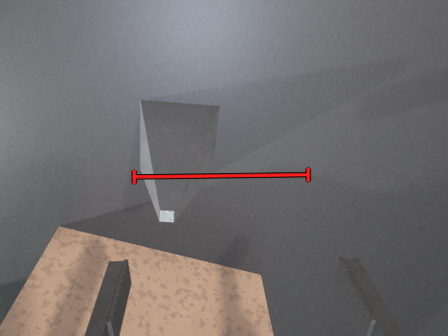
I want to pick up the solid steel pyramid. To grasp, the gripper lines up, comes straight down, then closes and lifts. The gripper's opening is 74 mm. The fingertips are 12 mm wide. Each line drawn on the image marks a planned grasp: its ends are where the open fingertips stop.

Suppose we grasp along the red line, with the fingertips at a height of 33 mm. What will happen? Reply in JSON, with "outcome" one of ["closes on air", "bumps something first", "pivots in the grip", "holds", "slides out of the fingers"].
{"outcome": "holds"}
